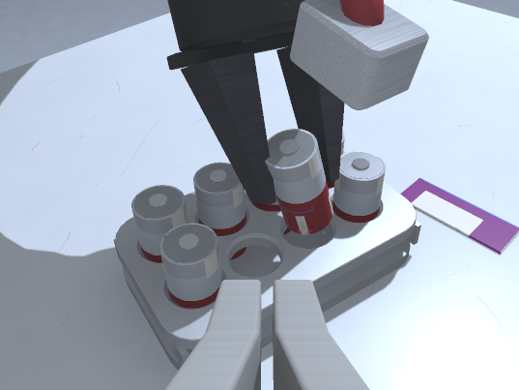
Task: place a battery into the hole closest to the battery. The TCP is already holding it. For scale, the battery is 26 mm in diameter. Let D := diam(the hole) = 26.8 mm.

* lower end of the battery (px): (308, 214)
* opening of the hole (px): (308, 227)
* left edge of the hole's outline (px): (283, 226)
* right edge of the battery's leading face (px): (333, 212)
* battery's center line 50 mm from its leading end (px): (289, 147)
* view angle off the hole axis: 46 degrees
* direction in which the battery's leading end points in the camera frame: [0.22, 0.67, 0.71]
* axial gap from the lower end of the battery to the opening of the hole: 0.93 cm
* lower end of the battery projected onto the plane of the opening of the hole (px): (308, 227)

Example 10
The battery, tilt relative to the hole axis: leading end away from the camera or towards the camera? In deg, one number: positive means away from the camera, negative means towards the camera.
9

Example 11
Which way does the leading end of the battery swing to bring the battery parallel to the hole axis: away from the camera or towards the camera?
towards

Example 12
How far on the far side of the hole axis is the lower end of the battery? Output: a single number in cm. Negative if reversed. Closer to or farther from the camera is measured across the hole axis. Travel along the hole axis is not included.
0.03
